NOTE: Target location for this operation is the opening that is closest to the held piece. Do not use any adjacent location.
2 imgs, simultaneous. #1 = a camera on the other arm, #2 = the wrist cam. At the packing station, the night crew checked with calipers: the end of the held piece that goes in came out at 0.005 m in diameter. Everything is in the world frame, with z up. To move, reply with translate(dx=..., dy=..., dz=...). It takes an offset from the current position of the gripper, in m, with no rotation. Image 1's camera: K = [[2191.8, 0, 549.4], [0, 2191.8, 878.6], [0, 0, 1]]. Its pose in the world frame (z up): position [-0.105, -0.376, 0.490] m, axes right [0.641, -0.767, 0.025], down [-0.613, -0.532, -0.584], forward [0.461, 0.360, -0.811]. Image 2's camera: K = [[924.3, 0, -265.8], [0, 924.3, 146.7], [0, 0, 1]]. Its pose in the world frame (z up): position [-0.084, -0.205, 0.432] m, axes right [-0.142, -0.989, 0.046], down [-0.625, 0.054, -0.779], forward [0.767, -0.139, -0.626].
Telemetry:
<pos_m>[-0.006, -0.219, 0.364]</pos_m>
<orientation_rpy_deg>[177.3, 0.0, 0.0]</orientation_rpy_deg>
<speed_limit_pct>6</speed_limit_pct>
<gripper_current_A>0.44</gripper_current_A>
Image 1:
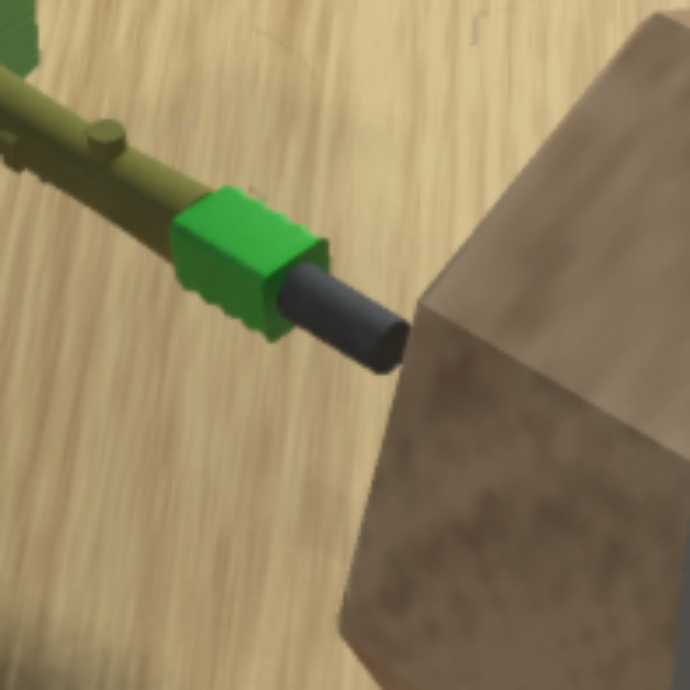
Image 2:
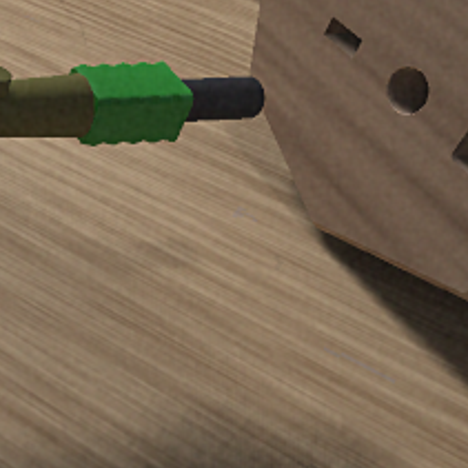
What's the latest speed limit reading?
6%

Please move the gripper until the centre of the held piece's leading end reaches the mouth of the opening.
translate(dx=0.000, dy=-0.021, dz=0.000)

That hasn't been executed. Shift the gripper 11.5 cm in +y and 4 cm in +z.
translate(dx=0.000, dy=0.115, dz=0.040)
